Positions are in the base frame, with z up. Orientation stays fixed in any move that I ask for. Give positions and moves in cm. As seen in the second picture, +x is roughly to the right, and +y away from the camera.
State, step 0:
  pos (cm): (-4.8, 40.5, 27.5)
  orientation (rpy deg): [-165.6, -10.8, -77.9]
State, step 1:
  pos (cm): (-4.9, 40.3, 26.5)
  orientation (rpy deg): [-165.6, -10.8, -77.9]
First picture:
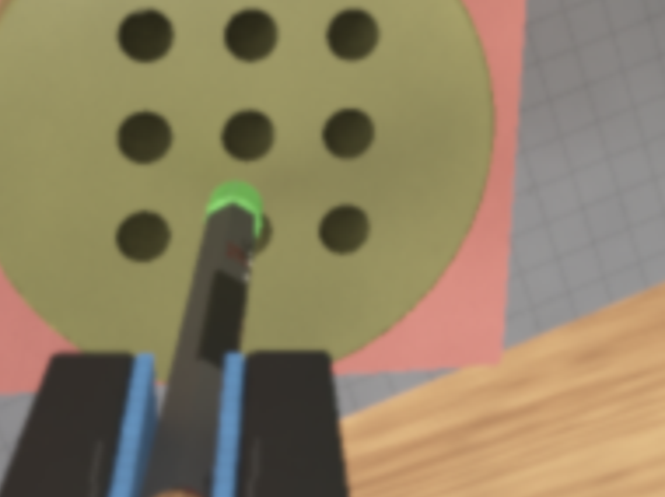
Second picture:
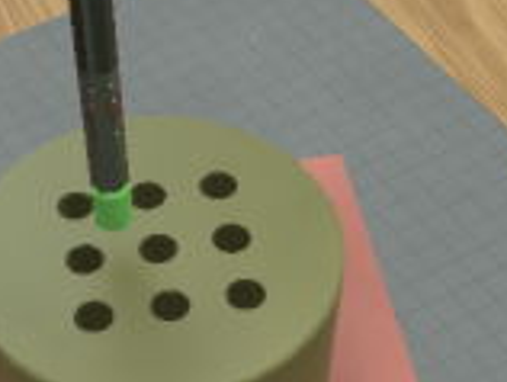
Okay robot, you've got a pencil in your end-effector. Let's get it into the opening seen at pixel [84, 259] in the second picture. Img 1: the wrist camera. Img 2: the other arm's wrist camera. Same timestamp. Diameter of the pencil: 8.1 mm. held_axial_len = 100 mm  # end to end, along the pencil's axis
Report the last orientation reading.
[-165.6, -10.8, -77.9]

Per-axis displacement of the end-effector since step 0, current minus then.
(-0.1, -0.2, -1.0)

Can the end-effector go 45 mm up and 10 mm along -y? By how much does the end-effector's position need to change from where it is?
(0.0, -1.0, 4.5)

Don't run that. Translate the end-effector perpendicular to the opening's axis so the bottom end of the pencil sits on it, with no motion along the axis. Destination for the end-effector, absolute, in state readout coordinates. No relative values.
(-5.6, 39.9, 26.5)
